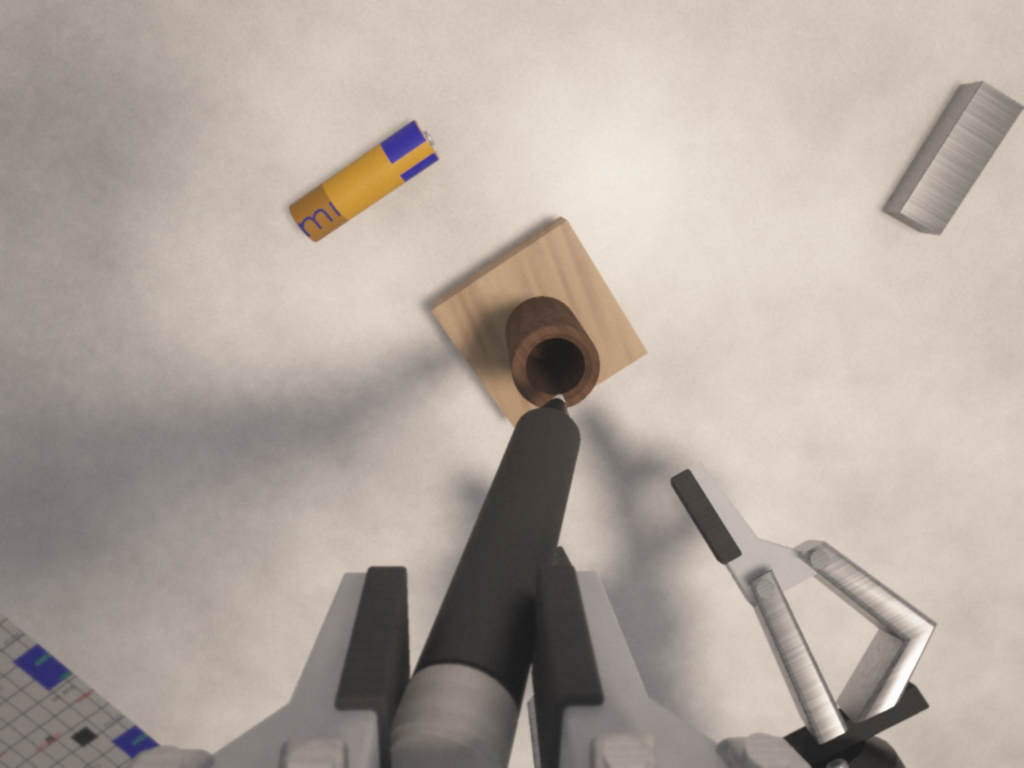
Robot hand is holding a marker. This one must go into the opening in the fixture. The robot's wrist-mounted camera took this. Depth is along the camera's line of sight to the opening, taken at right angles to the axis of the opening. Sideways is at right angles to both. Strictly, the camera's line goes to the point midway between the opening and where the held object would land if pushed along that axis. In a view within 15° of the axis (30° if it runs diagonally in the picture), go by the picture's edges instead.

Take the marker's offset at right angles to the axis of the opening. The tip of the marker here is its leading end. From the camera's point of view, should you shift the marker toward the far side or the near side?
The near side
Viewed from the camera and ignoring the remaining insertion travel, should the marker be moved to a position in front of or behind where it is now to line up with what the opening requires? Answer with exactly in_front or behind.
in_front
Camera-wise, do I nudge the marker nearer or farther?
nearer
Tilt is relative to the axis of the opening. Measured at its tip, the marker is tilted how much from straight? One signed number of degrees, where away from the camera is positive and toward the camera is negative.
-1.8°
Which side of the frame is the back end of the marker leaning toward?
Left
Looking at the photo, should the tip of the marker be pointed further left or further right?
It should be pointed further left.
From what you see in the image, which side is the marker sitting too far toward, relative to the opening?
The left
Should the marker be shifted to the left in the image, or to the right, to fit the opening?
It should be shifted to the right.
